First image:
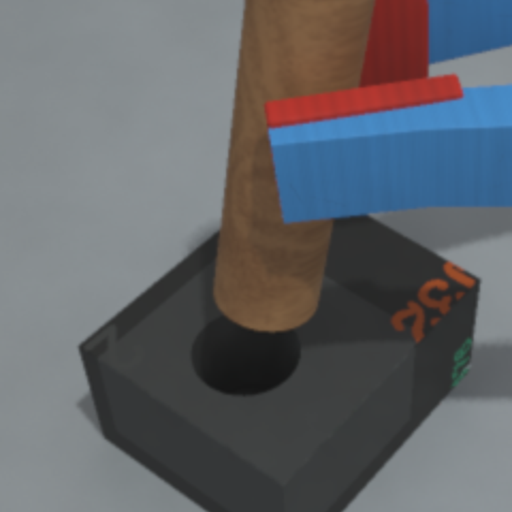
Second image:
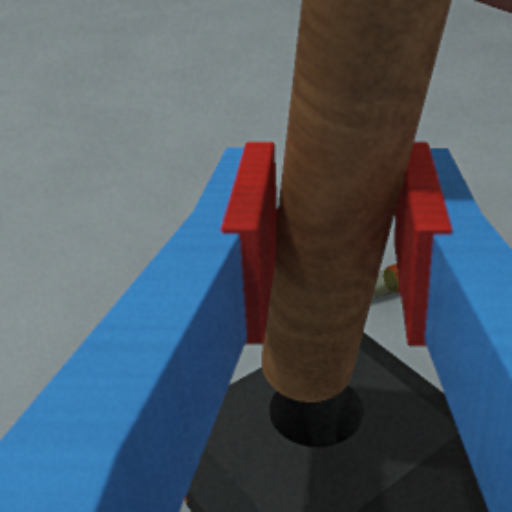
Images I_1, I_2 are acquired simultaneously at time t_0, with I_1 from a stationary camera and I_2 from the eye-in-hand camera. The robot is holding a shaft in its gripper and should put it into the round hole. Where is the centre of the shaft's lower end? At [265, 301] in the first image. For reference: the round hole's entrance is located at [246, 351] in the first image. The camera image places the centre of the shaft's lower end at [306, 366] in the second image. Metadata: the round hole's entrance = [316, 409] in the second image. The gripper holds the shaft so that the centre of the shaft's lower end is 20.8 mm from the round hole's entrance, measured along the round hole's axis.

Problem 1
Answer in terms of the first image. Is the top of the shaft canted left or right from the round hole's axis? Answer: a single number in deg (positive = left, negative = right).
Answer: -10
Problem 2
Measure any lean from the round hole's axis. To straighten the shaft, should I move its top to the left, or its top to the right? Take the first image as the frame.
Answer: Top to the left
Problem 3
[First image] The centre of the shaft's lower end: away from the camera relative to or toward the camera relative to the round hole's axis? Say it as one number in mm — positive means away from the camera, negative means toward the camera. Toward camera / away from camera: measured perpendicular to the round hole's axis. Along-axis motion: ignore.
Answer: -2.7
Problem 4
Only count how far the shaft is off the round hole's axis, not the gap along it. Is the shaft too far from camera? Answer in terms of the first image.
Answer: No
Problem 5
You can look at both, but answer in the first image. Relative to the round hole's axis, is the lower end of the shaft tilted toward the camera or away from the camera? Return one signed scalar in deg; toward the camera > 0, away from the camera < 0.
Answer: 6
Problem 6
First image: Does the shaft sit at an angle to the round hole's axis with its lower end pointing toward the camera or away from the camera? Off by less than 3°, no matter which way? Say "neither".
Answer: Toward
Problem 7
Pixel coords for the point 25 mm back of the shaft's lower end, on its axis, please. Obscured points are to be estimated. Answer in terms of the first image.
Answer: [278, 213]
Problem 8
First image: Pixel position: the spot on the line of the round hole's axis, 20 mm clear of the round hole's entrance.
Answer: [240, 296]
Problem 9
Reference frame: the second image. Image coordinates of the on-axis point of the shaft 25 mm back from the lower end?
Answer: [318, 301]
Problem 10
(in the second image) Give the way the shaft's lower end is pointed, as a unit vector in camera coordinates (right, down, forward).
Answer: [-0.12, 0.71, 0.69]
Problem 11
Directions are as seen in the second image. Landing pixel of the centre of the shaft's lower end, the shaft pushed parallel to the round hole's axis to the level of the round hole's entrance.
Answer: [304, 423]
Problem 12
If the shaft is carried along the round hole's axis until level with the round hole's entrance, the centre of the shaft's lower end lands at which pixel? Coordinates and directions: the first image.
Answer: [270, 358]
